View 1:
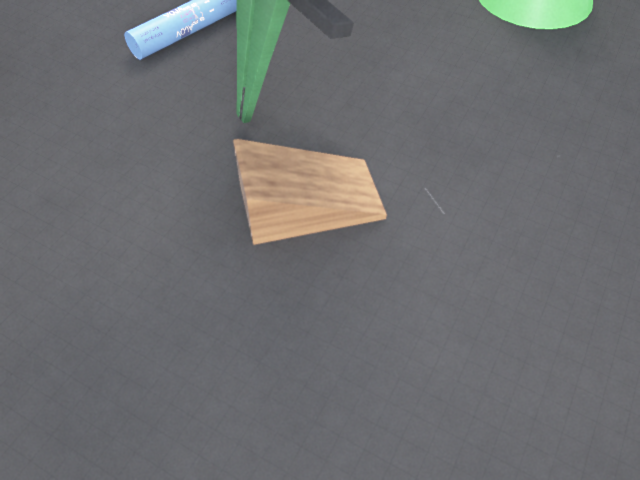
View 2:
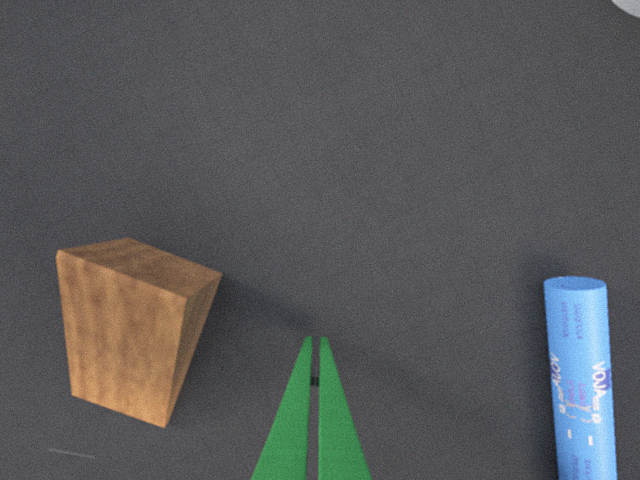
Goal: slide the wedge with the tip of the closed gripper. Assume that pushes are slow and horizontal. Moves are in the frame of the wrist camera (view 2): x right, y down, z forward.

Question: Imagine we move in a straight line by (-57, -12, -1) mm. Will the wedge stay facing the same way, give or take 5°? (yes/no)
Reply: no
